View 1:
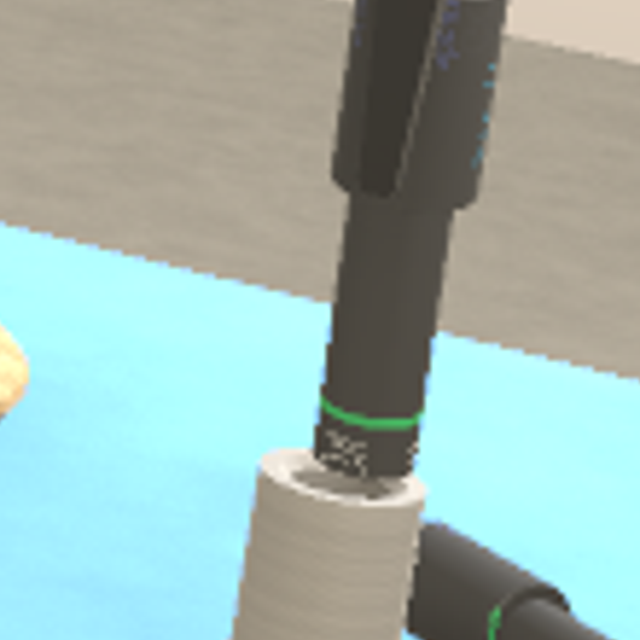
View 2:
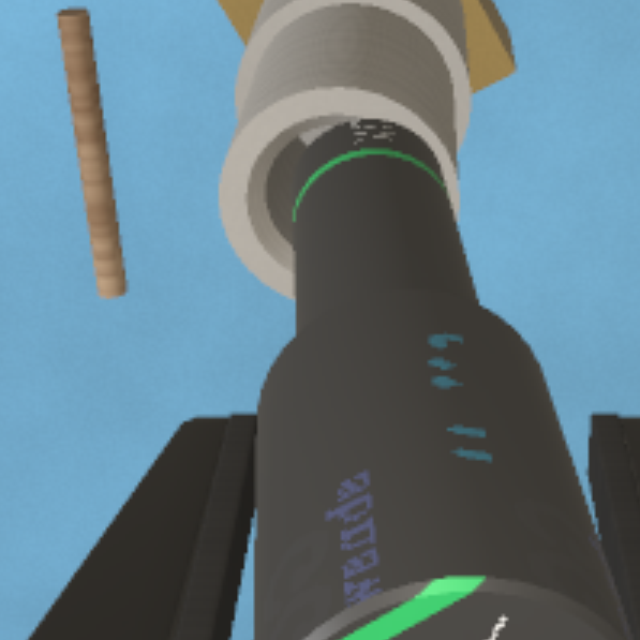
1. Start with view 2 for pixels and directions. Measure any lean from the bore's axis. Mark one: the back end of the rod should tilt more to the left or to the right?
left

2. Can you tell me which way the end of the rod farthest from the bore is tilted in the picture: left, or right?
Right

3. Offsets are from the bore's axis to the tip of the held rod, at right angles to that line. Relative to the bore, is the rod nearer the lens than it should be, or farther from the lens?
Nearer

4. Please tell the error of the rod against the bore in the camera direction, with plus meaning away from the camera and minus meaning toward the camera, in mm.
-3.4 mm

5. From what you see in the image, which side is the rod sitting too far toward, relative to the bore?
The right

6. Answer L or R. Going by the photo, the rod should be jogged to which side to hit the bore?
L
